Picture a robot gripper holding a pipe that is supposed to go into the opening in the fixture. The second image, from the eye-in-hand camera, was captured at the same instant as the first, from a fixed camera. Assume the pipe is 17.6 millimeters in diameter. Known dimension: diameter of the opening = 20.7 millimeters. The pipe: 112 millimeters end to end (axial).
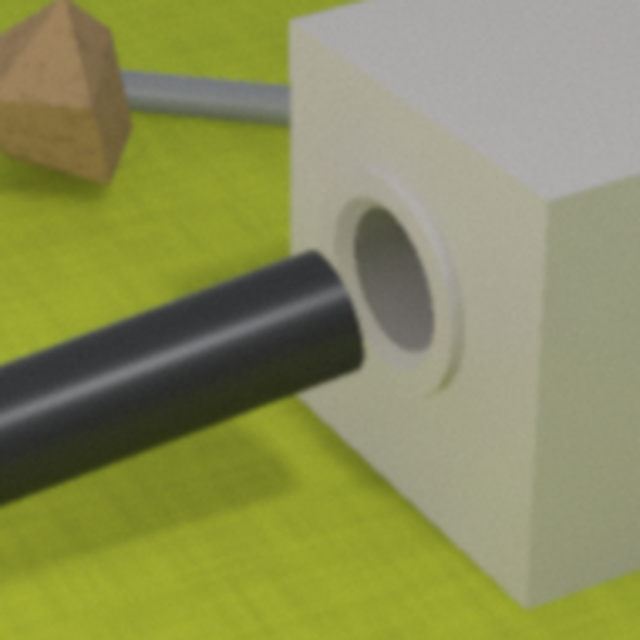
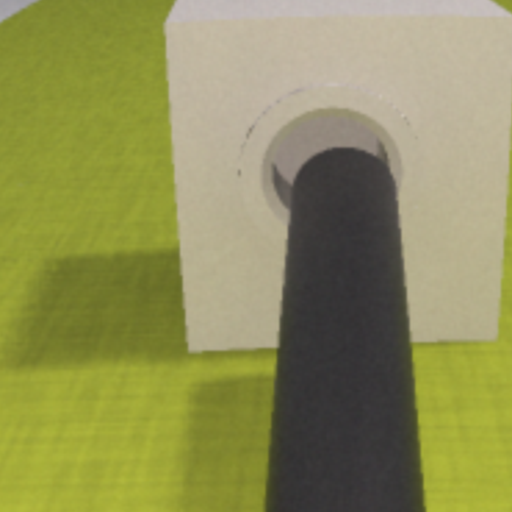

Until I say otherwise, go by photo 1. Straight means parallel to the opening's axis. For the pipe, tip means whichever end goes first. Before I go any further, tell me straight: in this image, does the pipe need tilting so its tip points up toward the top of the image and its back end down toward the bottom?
No
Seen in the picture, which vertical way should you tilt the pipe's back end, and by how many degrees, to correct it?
Up, 3.5°
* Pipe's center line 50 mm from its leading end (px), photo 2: (344, 365)
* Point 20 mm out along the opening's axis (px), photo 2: (340, 212)
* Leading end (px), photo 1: (333, 310)
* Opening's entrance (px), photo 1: (382, 283)
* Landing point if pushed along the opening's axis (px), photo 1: (388, 293)
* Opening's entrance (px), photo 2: (332, 175)
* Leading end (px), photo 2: (344, 194)
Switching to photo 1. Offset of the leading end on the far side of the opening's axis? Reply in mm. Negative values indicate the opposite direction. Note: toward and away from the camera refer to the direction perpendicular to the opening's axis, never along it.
-0.7
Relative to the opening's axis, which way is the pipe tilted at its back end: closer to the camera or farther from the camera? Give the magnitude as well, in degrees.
Farther, 8.3°
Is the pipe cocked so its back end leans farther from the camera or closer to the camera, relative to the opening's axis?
Farther
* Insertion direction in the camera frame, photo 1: [0.93, -0.25, 0.29]
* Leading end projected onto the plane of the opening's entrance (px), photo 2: (340, 179)
